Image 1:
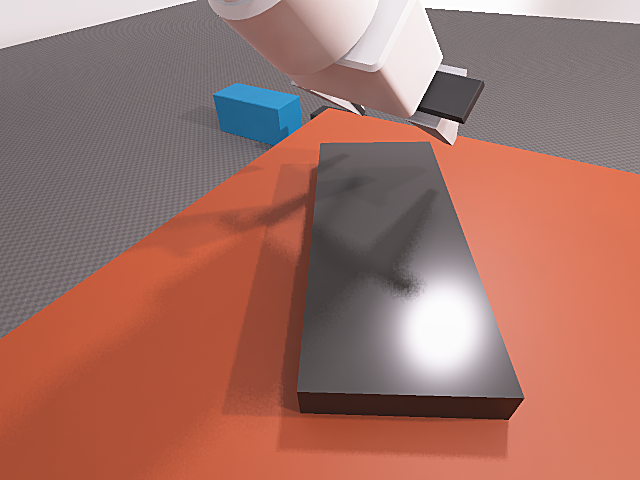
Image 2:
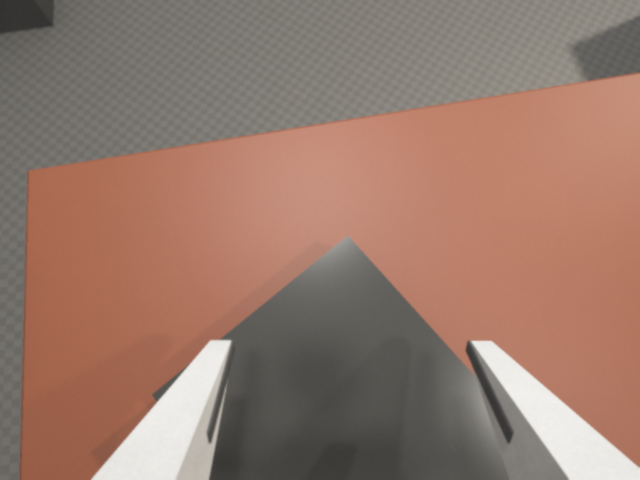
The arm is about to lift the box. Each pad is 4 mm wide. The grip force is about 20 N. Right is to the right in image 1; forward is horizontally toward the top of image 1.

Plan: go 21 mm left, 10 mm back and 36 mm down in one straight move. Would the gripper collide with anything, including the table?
Yes.
